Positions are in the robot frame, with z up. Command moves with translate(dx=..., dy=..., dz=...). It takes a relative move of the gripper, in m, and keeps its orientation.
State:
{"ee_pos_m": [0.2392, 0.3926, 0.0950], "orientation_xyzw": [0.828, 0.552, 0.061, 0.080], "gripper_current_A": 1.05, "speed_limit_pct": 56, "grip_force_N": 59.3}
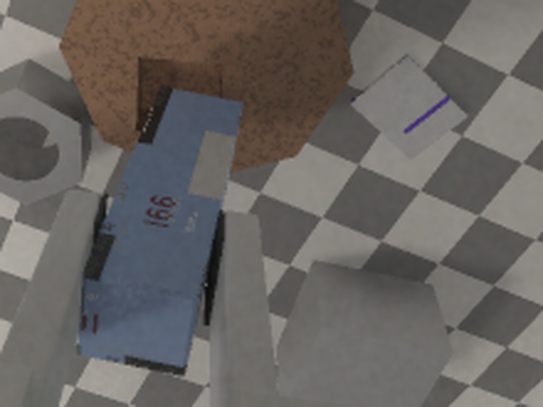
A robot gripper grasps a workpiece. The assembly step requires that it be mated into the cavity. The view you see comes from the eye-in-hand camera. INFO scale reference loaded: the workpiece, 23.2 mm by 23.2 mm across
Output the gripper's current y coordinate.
0.3926

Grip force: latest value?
59.3 N

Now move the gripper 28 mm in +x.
translate(dx=0.0280, dy=0.0000, dz=0.0000)
